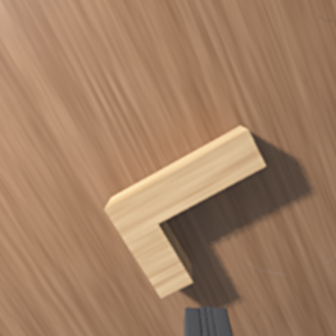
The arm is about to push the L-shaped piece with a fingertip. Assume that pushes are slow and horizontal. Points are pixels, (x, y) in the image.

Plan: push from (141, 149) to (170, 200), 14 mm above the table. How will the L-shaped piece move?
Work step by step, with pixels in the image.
In the image, it goes mostly down.
The center of mass is at (175, 206).
The push's line passes through the center of mass.
Pushing down, through the center of mass, slides it with almost no turn.
Answer: It slides along with almost no turn.
